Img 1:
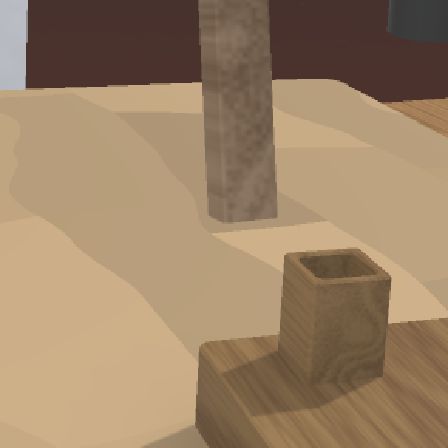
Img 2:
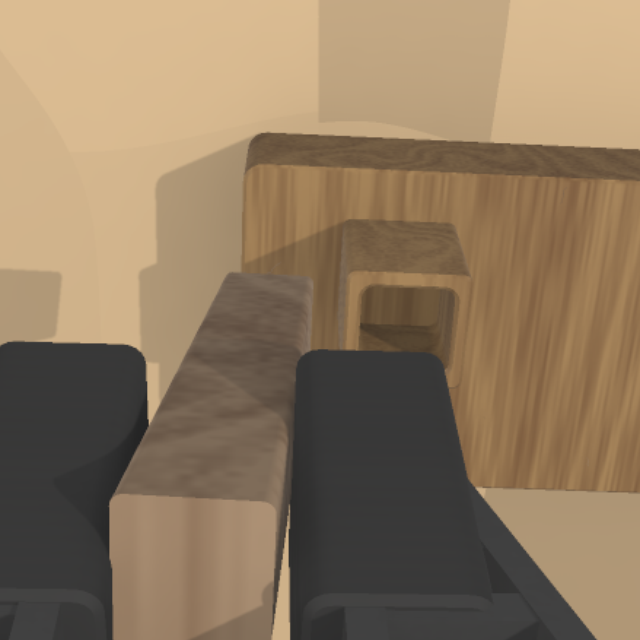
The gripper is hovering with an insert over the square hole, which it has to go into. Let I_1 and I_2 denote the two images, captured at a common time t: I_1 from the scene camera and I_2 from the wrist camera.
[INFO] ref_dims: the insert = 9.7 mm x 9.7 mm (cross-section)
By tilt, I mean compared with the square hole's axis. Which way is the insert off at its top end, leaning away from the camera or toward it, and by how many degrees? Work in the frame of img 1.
Away from the camera, 9°
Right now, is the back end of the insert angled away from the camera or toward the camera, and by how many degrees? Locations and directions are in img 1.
Away from the camera, 9 degrees
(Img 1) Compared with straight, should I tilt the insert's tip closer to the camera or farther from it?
Farther from the camera.
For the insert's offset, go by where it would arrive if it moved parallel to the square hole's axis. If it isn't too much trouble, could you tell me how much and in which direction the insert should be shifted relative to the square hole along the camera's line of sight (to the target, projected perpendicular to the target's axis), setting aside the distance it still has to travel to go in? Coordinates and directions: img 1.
2 mm away from the camera
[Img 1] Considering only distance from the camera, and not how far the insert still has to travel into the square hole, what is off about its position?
It is too close to the camera
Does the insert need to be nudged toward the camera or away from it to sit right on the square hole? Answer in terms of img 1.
Away from it
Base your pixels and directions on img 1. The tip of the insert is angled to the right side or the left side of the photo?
It is angled to the right side.
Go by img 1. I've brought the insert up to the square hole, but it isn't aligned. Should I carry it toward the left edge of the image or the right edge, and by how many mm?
The right edge, 17 mm
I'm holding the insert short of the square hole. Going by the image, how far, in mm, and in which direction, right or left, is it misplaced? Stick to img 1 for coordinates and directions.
17 mm, left
